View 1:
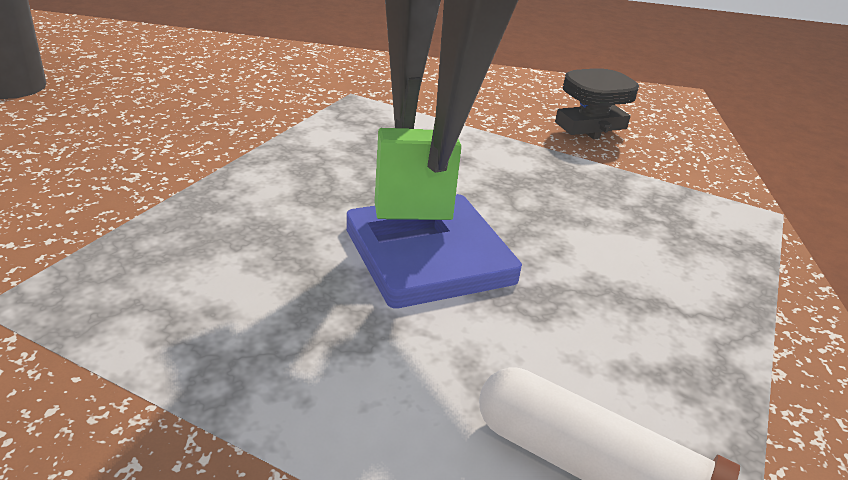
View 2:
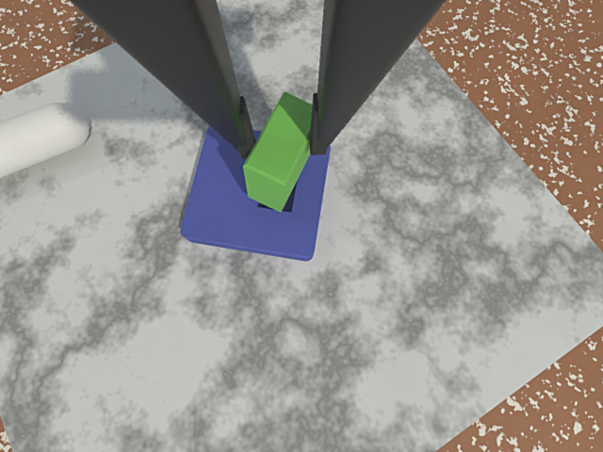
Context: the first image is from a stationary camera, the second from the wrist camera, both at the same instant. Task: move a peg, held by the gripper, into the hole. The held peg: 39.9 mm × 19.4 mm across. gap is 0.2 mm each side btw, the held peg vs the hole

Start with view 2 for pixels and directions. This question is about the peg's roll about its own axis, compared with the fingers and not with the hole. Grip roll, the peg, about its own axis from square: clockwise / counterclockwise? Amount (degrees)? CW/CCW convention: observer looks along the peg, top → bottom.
27.6° clockwise
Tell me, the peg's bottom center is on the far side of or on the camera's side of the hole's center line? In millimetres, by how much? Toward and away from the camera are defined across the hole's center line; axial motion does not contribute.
2.2 mm to the camera's side
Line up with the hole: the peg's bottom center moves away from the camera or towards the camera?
Away
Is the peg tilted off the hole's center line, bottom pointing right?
No
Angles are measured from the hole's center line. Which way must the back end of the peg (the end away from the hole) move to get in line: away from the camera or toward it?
Away from the camera
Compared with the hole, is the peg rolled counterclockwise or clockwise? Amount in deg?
15.3° clockwise
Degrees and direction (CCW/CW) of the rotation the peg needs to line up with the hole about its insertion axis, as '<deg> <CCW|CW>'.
15.3 CCW
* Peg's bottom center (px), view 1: [412, 212]
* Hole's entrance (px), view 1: [408, 226]
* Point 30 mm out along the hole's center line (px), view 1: [412, 178]
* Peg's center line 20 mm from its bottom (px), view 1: [415, 177]
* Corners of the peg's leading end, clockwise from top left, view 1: [376, 204], [445, 205], [450, 220], [378, 219]
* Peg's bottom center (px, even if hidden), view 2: [280, 174]
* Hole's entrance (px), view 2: [280, 177]
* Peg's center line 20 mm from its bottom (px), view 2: [282, 159]
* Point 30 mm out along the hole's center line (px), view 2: [278, 151]
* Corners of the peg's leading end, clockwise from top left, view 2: [281, 140], [308, 152], [279, 210], [251, 196]
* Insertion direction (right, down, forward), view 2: [0.00, 0.26, 0.97]
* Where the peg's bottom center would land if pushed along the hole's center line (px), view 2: [281, 180]
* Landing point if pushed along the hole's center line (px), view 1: [411, 225]
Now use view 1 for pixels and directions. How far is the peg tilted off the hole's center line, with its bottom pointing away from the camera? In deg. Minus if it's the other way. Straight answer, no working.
-5.5
